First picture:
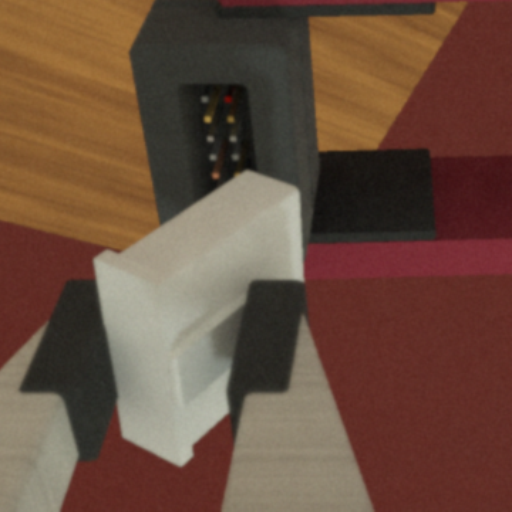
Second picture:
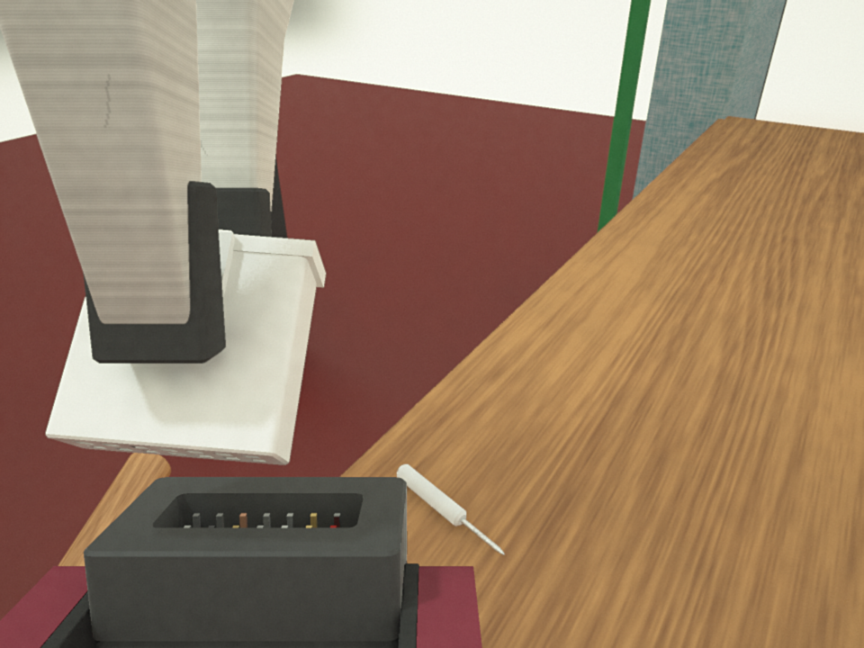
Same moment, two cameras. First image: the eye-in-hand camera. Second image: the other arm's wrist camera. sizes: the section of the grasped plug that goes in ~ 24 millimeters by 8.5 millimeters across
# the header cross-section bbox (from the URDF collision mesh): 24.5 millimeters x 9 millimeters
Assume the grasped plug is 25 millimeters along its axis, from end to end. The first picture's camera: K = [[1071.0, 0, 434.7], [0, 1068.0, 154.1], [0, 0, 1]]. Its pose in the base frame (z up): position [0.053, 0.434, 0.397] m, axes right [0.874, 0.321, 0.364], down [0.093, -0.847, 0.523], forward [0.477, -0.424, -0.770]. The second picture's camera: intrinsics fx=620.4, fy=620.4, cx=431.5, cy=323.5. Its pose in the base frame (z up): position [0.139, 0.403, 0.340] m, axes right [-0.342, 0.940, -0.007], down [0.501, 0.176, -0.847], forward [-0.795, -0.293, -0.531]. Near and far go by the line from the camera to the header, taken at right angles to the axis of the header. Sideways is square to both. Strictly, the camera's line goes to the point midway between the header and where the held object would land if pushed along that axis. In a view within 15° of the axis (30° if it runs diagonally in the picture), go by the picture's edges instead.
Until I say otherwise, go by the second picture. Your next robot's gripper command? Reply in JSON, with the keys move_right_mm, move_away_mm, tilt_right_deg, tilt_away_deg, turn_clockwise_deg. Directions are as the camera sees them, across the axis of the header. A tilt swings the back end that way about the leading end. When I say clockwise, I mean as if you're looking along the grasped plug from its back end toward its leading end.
{"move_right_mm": 9.4, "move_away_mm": 5.1, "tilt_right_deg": -14, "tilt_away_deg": -28, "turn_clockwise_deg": 0}
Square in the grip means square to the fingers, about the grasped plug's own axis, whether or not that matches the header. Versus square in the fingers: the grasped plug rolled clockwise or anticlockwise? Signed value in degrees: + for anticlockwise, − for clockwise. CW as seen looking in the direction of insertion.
-1
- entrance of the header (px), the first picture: [222, 163]
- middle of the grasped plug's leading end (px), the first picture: [277, 258]
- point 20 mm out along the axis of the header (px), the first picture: [194, 260]
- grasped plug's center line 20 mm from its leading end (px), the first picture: [167, 343]
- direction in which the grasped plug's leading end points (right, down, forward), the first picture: [0.51, -0.41, 0.76]
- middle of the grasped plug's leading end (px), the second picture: [172, 451]
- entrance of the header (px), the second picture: [262, 509]
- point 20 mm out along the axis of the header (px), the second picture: [254, 353]
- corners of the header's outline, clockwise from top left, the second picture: [179, 493], [364, 493], [356, 527], [148, 527]
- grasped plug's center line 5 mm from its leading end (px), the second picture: [182, 406]
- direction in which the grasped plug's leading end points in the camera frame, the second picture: [-0.08, 0.94, -0.34]
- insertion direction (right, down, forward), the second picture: [0.00, 0.98, 0.19]
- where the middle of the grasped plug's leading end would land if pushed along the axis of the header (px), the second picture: [180, 543]
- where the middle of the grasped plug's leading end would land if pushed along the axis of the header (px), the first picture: [287, 207]
